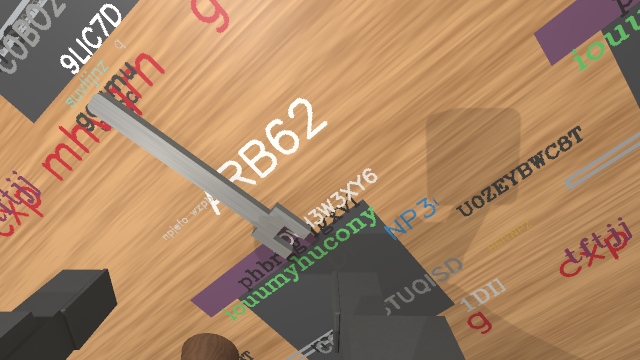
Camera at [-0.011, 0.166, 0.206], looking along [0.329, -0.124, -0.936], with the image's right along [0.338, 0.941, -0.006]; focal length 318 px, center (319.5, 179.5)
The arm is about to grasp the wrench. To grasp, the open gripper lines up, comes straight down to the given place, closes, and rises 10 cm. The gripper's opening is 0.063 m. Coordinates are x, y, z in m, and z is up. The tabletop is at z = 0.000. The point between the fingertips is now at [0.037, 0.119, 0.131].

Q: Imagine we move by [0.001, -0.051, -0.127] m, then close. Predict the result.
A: It's held firmly, and lifts cleanly.
